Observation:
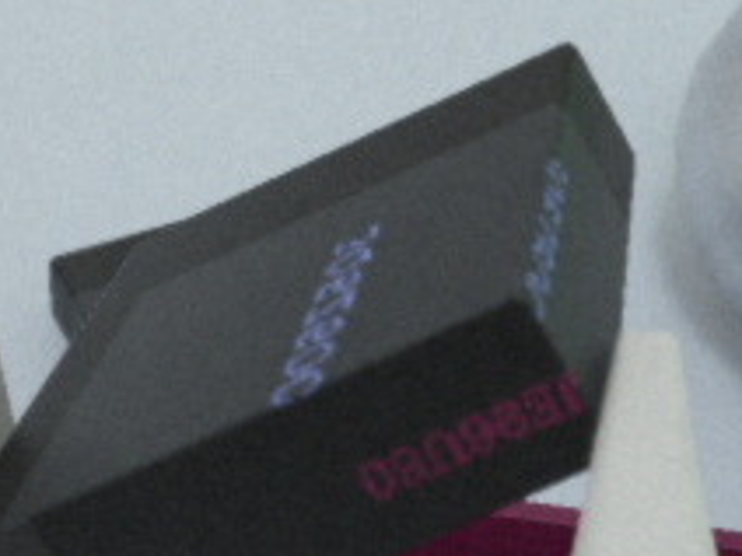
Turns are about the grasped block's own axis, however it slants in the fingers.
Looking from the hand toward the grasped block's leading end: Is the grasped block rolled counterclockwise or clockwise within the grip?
Counterclockwise
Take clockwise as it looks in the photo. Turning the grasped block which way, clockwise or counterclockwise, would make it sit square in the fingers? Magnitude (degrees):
Clockwise, 26°
